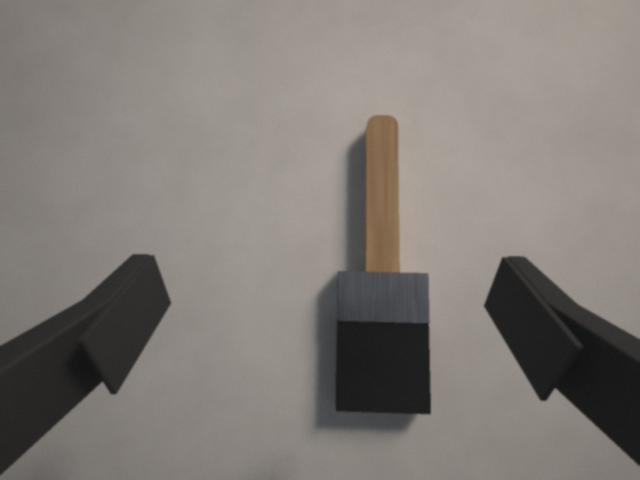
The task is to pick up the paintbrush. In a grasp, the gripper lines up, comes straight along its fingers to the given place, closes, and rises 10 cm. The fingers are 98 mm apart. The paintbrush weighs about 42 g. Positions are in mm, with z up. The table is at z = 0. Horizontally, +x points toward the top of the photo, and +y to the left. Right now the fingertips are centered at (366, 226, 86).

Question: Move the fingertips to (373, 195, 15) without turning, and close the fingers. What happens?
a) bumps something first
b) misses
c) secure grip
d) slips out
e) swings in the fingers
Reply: c

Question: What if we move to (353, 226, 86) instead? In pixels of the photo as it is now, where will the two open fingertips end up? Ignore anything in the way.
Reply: (160, 324) and (495, 327)

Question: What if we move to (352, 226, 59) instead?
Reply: (197, 318) and (456, 320)

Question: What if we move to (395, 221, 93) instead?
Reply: (175, 179) and (513, 179)

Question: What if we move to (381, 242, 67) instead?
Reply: (148, 239) and (415, 241)
